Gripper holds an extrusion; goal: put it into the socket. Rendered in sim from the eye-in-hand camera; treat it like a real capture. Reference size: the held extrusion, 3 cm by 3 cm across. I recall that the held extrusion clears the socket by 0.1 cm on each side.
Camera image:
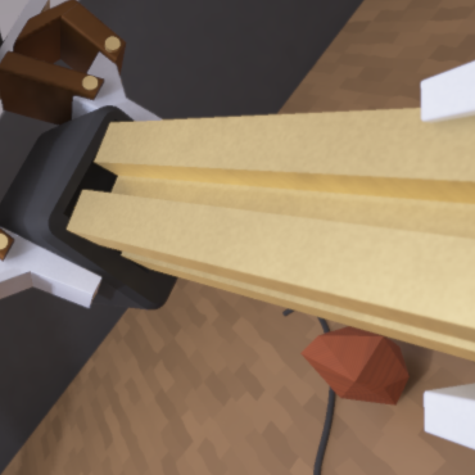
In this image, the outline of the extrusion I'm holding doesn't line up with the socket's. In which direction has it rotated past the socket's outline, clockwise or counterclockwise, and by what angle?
Counterclockwise, 10°.
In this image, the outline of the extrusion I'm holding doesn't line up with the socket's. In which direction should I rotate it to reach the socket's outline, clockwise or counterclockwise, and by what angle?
Clockwise, 10°.
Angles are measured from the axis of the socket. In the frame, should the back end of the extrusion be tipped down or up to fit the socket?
up
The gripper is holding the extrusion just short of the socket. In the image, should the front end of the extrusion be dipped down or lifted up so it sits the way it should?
down
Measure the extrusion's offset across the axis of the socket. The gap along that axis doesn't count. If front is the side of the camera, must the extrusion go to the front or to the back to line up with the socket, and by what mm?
To the back, 5.5 mm.
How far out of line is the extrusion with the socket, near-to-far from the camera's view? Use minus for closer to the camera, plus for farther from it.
-5.5 mm
